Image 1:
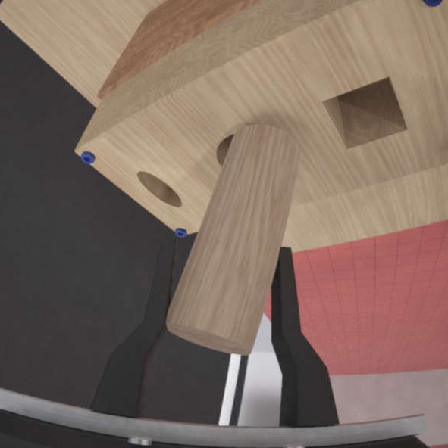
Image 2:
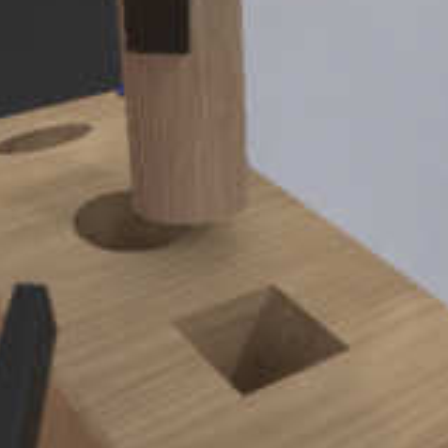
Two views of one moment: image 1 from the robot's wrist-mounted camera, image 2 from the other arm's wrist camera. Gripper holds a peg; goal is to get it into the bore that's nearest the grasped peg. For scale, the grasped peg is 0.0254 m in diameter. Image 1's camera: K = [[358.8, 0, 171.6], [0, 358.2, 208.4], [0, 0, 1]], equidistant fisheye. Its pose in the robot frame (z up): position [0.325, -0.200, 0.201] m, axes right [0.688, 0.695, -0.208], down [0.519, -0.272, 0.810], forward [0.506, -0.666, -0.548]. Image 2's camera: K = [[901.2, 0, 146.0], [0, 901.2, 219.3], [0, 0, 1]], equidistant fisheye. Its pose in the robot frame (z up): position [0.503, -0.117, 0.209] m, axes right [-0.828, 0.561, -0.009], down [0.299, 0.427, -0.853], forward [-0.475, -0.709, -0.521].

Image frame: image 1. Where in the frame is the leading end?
(265, 150)

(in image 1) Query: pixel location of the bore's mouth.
(249, 157)

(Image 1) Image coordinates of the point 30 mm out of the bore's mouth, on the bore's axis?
(243, 219)

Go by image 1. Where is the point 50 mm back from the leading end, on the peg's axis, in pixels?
(227, 278)

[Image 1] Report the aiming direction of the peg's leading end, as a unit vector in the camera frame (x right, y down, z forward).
[0.35, -0.82, 0.45]

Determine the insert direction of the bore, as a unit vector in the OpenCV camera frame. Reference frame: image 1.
[0.21, -0.81, 0.55]

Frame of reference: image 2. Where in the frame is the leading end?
(190, 202)

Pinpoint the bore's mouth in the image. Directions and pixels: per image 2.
(131, 219)

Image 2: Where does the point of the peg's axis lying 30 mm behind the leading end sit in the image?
(183, 68)

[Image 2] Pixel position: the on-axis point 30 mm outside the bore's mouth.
(129, 100)

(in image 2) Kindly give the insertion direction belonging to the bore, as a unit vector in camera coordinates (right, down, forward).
[0.01, 0.85, 0.52]

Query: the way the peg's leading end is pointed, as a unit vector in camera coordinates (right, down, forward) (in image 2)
[0.07, 0.92, 0.38]

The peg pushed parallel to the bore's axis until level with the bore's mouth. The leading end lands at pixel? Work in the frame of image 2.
(190, 235)

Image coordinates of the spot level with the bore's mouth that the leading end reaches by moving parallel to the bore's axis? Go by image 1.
(266, 133)

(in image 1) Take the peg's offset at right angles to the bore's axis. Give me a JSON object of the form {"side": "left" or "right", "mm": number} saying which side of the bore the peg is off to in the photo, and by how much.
{"side": "right", "mm": 5.9}

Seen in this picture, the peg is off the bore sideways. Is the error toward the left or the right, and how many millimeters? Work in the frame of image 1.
Toward the right, 5.9 mm

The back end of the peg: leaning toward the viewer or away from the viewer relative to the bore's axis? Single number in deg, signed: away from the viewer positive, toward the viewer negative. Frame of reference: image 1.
4

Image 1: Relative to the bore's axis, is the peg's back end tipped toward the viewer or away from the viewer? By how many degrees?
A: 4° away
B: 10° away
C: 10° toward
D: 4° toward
A

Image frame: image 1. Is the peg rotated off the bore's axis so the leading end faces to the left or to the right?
Right

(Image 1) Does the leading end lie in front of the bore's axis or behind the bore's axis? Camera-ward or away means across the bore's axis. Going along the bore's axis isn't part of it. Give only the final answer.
In front

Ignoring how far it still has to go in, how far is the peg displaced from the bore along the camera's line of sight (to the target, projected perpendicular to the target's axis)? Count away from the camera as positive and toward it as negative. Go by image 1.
-13.5 mm
